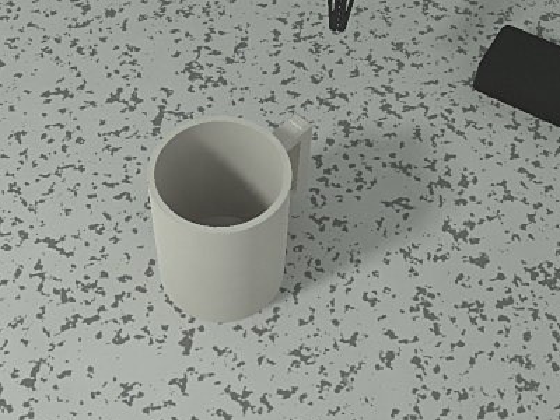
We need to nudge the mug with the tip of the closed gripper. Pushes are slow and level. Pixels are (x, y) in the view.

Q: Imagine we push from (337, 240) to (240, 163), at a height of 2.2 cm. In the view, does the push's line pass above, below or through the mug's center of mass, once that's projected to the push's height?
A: Above it

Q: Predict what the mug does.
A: It slides, and turns counterclockwise by about 45° (seen from above).
